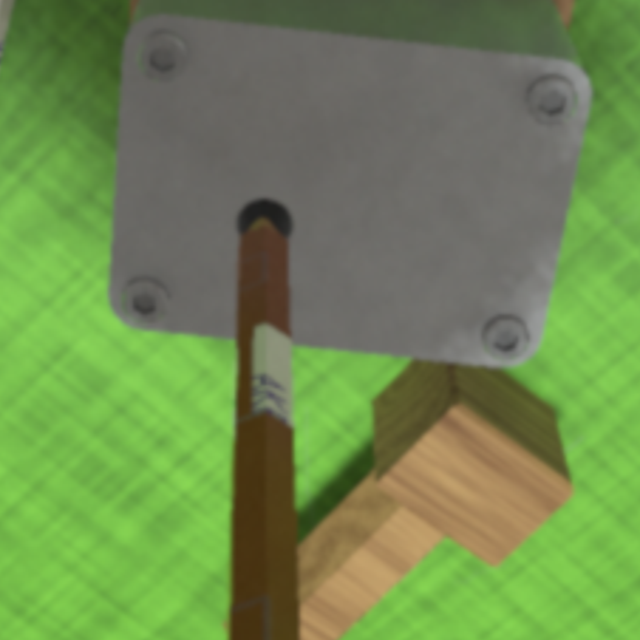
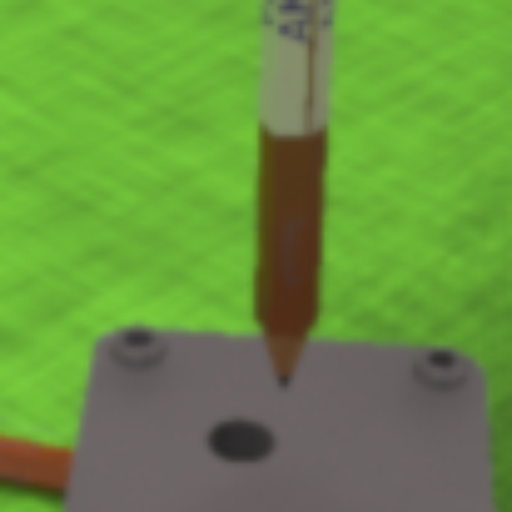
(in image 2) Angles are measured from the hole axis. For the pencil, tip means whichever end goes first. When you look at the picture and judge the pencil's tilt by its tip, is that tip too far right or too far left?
The tip is too far right.
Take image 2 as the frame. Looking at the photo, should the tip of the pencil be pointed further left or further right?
It should be pointed further left.
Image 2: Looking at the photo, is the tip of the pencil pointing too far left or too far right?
It's pointing too far right.
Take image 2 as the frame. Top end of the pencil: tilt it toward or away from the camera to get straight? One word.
away
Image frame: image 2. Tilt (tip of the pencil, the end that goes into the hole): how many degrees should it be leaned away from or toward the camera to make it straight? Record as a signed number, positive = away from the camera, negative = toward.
-2°
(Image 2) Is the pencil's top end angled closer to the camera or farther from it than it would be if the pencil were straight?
It's angled closer to the camera.
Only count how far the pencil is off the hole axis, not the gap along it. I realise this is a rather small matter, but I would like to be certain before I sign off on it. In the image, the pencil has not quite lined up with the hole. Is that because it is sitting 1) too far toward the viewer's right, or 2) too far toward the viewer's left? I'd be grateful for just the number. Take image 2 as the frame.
1
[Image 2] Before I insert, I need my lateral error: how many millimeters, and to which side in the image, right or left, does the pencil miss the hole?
4.5 mm, right
